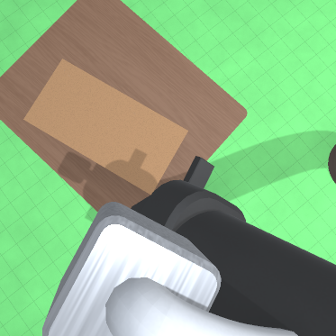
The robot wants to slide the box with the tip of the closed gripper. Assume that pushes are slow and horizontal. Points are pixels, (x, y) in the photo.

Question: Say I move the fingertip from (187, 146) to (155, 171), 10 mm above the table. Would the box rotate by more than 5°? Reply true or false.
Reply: true
